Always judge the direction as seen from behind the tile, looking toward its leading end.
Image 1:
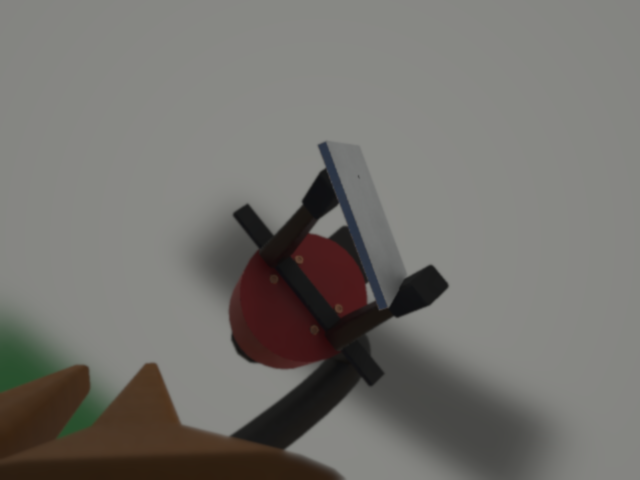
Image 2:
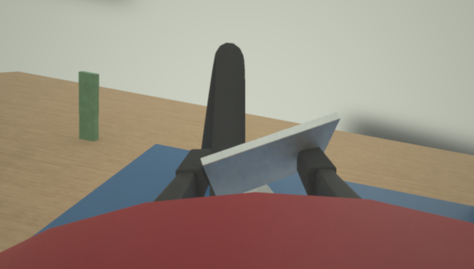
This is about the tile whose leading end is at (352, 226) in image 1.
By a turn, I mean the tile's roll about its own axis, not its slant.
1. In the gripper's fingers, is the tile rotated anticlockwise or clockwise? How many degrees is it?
anticlockwise, 20°

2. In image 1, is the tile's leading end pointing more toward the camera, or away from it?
toward

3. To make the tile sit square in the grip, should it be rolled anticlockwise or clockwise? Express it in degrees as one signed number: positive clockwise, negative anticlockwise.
20
